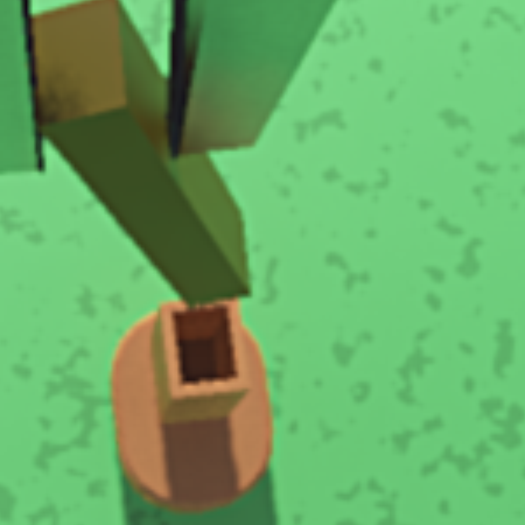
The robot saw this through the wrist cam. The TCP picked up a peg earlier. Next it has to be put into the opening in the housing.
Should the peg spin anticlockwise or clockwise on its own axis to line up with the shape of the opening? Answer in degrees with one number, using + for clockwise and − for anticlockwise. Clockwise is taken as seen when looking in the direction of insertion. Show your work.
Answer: Across its bottom, its midline runs from (183, 267) to (247, 254)
Matched to the opening, that would run from (183, 268) to (247, 254)
So it's rolled about 1° clockwise
Answer: -1
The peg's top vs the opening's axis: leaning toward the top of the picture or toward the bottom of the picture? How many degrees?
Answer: 5° up
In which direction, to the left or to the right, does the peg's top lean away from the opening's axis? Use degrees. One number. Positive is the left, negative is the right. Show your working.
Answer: Bottom at (215, 261)
50 mm back along its center line: (79, 65)
If it were straight, that would be at (281, 93)
The difference has a component of 197.9 px to the left
At about 12.49 px/mm, that's 197.9 / 12.49 = 15.8 mm
Its top leans asin(15.8 / 50) = 18° that way, so its bottom points to the right
Answer: 18
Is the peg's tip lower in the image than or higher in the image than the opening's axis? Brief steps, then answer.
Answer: Bottom at (215, 261), opening at (204, 345)
Gap along the axis ≈ 29.3 mm
Pushed straight in, it lands at (193, 316)
Its miss has a component of 29.1 px toward the top of the picture
Scale that way ≈ 6.97 px/mm
Offset = 29.1 / 6.97 = 4.2 mm
Answer: Higher
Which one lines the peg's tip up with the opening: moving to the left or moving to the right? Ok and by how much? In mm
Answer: 1.4 mm right
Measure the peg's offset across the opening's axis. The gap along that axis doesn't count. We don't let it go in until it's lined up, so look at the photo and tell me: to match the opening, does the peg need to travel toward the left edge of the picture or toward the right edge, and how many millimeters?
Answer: Toward the right edge, 1.4 mm
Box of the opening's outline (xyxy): [171, 304, 238, 386]
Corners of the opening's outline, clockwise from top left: (171, 311), (228, 304), (238, 379), (180, 386)
